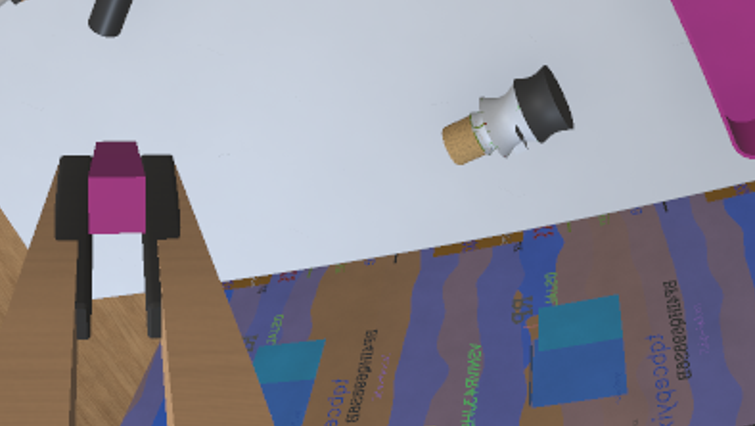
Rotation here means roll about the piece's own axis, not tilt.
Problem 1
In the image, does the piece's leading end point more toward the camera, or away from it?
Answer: Away
